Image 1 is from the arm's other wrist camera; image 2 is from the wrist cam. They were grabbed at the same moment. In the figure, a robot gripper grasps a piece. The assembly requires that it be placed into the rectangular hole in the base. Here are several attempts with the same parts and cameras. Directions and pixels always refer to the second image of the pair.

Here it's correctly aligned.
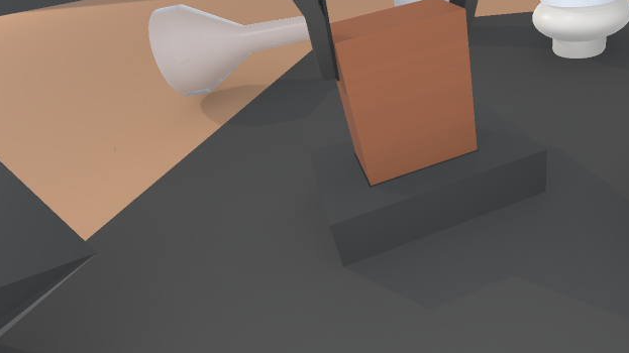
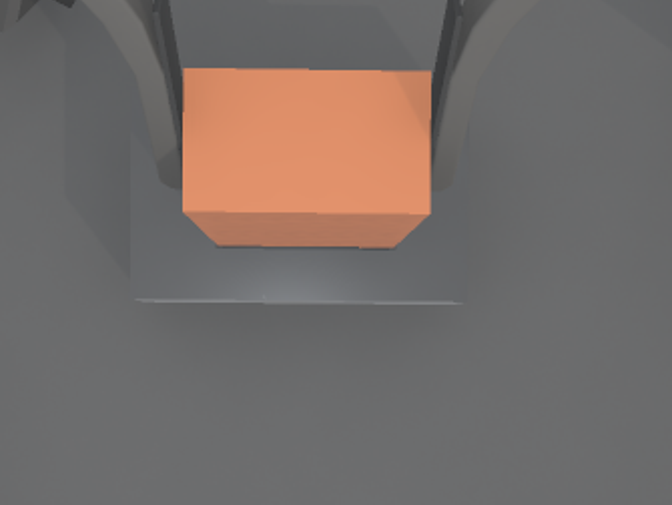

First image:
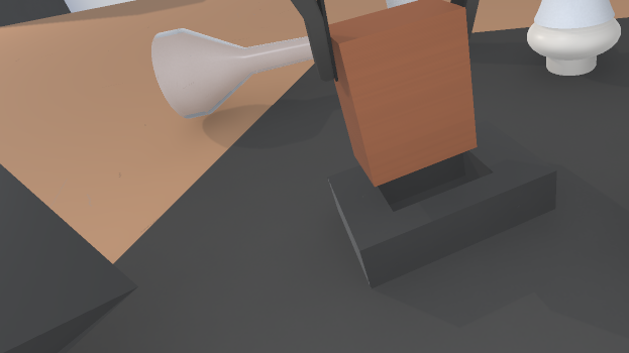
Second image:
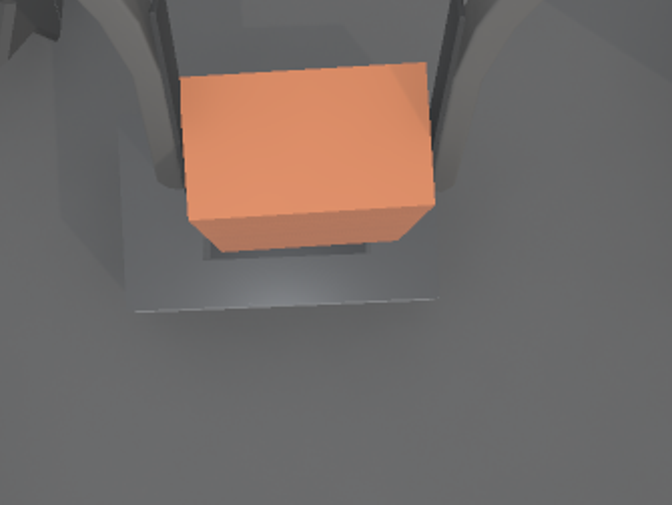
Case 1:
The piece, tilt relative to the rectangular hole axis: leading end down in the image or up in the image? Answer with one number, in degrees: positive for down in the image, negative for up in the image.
+0.4

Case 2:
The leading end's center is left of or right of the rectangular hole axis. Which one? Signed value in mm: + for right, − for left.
+3.6

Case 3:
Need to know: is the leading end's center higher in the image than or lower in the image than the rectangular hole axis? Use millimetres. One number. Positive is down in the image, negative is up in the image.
-0.4

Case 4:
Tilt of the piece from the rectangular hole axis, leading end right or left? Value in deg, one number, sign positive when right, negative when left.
-0.1

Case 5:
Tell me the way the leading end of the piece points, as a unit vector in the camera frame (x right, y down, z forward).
[-0.01, -0.01, 1.00]

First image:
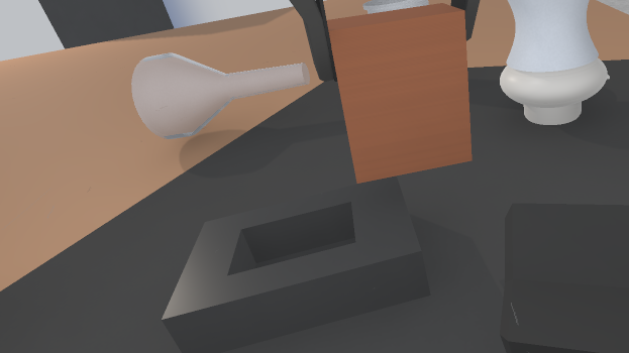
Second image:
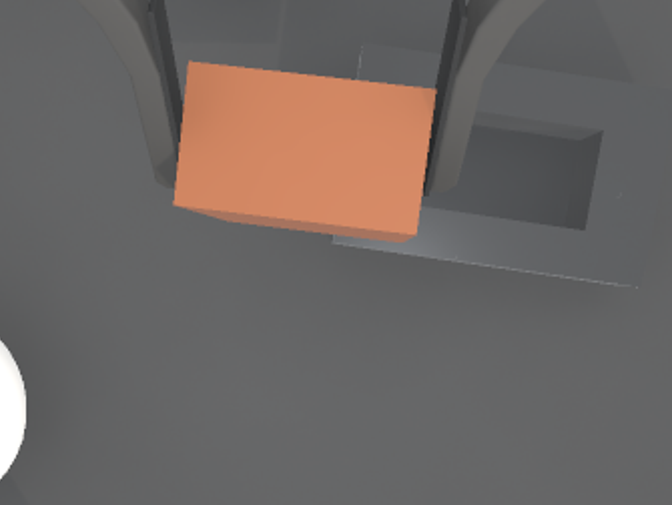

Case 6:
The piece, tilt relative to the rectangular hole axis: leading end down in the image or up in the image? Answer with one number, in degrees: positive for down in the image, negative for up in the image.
+0.4

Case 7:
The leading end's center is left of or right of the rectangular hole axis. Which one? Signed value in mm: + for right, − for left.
-31.9

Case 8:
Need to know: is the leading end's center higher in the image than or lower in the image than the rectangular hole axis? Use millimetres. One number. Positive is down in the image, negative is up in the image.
+3.0

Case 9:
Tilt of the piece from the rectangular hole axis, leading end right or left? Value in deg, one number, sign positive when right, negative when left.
+3.8

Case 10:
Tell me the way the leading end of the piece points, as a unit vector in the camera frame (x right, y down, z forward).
[0.07, -0.10, 0.99]
